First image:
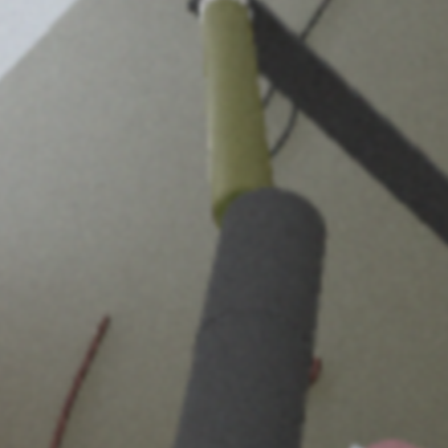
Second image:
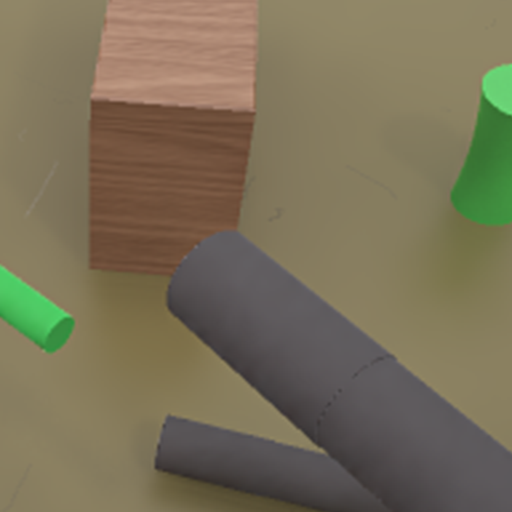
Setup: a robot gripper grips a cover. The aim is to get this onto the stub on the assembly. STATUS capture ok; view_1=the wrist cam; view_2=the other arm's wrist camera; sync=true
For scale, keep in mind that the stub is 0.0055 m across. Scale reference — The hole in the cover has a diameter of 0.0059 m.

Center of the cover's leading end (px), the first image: [274, 231]
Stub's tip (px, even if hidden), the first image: [254, 300]
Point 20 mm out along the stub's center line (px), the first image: [263, 385]
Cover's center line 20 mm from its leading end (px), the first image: [257, 332]
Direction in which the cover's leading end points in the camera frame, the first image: [0.15, -0.50, 0.85]
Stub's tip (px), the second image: [59, 334]
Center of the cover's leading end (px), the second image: [205, 272]
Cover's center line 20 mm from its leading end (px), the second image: [327, 377]
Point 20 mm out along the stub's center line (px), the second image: [182, 425]
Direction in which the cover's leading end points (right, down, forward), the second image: [-0.60, -0.57, 0.56]
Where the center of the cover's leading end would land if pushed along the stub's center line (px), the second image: [129, 224]
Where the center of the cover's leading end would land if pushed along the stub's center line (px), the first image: [268, 187]
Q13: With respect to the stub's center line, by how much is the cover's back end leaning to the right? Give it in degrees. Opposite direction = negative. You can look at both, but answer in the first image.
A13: -9
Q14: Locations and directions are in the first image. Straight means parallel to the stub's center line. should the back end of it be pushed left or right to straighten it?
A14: right
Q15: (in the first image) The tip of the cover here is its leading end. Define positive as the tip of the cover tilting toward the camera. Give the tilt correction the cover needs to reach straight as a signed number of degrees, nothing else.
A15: -5
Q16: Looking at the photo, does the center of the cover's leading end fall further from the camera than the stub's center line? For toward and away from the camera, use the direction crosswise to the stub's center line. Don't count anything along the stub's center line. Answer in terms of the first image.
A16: No
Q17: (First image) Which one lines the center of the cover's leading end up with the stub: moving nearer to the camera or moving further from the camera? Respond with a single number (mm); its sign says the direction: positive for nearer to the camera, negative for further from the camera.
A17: -16.1
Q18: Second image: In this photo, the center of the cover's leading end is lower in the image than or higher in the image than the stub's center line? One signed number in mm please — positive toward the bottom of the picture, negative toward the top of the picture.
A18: -16.4
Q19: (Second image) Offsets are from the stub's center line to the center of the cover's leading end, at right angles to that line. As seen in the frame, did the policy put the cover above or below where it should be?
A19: Above
